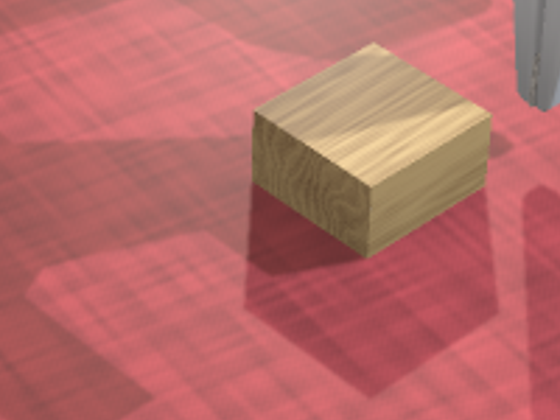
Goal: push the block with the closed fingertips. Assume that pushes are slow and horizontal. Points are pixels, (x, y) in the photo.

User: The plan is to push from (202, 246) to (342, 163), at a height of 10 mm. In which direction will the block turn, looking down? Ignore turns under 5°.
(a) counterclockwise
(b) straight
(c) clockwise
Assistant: b
